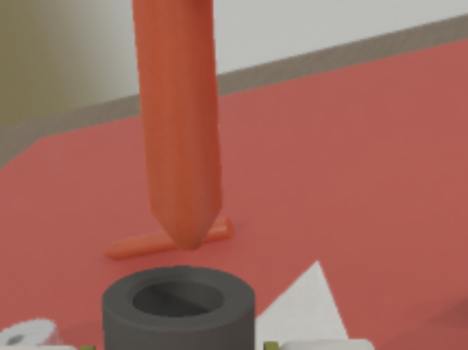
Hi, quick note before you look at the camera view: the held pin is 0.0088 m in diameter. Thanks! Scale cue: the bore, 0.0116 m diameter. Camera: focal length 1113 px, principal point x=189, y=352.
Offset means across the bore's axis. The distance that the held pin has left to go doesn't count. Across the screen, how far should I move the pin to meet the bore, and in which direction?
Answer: 1.5 mm to the left

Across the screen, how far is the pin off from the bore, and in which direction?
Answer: 1.5 mm to the right

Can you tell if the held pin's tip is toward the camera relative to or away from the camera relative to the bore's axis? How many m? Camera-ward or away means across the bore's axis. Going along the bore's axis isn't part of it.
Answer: Toward, 0.0007 m

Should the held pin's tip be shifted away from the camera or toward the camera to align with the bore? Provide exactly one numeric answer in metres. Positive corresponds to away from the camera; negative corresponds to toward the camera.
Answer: 0.0007

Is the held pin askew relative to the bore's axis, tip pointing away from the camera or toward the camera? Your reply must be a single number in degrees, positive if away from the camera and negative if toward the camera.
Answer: 2.9

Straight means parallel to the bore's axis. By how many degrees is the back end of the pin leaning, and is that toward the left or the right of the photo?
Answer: 2.7°, toward the left.

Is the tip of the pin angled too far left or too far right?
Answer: Too far right
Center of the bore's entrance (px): x=178, y=294
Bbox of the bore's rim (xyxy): [132, 276, 224, 314]
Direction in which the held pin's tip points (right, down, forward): [0.06, 0.86, 0.51]
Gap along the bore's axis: 0.0068 m
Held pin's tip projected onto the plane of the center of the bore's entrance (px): x=190, y=296
